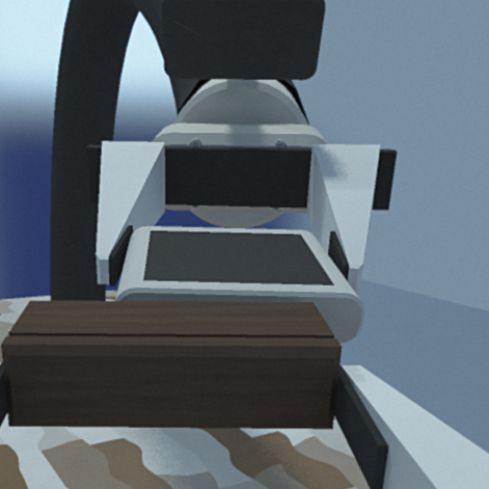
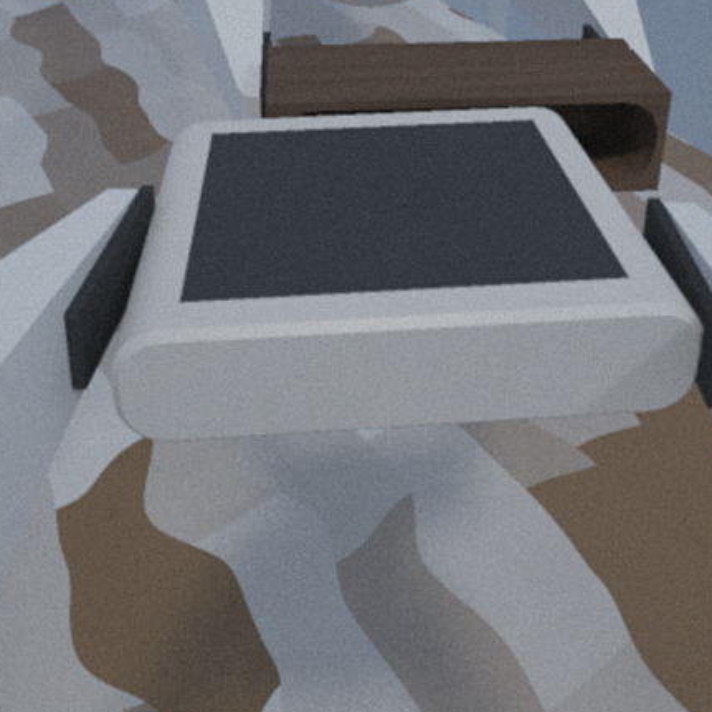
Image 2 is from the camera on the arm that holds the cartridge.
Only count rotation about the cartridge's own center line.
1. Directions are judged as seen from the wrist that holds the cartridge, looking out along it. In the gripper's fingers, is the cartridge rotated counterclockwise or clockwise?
counterclockwise
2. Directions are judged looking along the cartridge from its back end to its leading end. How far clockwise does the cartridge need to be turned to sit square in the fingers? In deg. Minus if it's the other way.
2
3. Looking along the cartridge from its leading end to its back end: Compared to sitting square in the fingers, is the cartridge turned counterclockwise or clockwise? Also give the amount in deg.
clockwise, 2°
